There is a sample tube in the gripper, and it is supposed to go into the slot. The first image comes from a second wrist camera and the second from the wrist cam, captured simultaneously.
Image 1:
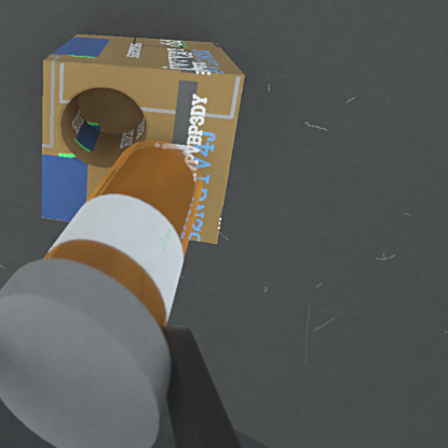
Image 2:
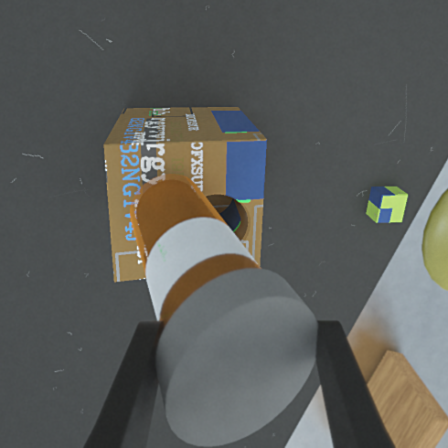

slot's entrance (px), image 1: [102, 129]
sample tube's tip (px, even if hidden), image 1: [158, 178]
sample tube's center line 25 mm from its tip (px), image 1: [137, 220]
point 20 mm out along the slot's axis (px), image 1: [93, 155]
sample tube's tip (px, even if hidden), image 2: [166, 206]
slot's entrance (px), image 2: [214, 226]
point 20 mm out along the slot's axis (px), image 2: [221, 257]
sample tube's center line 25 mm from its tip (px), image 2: [184, 241]
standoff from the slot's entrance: 4.1 mm
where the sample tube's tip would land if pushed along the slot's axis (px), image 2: [166, 201]
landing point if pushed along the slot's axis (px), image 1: [157, 172]
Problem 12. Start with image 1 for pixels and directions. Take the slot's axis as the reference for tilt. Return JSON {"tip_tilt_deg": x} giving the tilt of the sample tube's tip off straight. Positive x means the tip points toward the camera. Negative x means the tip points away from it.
{"tip_tilt_deg": 2}
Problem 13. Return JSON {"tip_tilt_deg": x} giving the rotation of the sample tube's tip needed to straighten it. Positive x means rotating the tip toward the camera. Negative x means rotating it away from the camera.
{"tip_tilt_deg": -2}
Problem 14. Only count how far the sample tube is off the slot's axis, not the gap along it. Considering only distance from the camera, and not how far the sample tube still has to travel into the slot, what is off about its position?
It is too far from the camera
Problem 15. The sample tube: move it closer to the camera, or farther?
Closer
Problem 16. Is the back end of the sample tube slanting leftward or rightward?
It slants leftward.
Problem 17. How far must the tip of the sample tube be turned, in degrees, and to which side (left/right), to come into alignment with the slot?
13 degrees, left
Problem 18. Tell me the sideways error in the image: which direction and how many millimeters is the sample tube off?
Right, 20.1 mm
